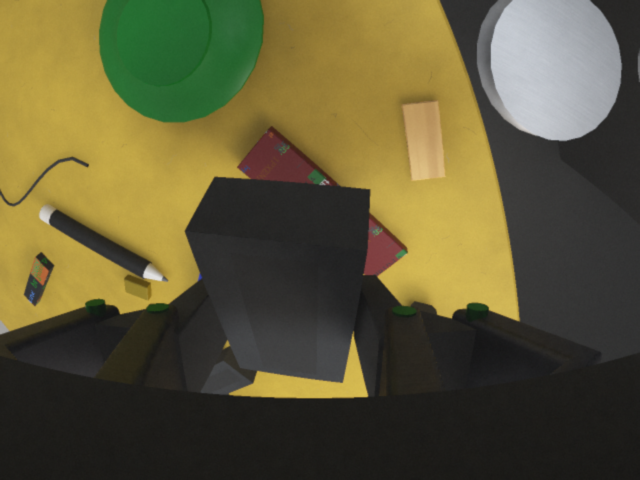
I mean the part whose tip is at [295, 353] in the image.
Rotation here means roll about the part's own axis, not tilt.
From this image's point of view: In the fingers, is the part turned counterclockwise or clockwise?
clockwise
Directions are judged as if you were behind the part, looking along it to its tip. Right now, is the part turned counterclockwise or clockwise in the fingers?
clockwise
